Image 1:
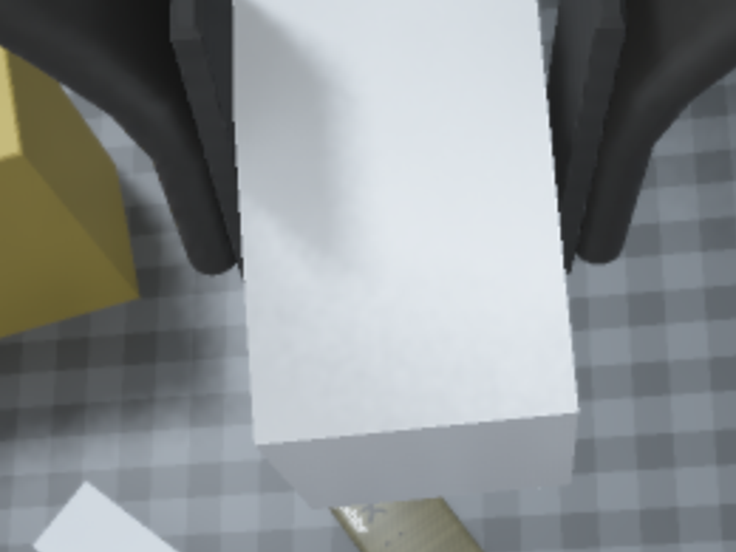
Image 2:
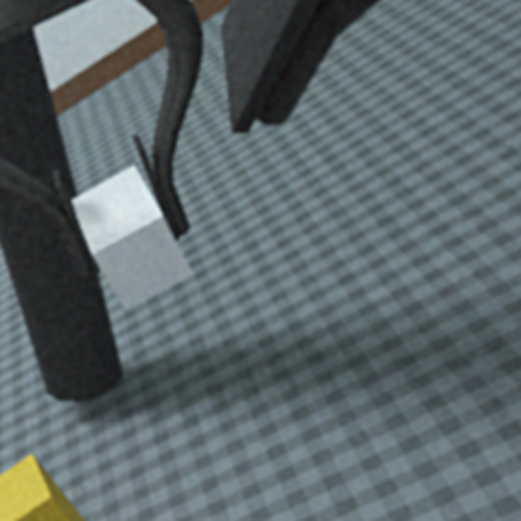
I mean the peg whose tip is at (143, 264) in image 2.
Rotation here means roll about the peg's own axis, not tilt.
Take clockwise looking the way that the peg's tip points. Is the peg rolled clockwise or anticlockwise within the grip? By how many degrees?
5 degrees clockwise
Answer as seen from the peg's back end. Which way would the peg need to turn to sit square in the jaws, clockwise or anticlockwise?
Anticlockwise
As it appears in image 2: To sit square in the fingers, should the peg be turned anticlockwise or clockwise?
Clockwise
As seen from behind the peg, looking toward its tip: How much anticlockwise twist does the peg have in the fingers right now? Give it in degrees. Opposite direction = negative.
-5
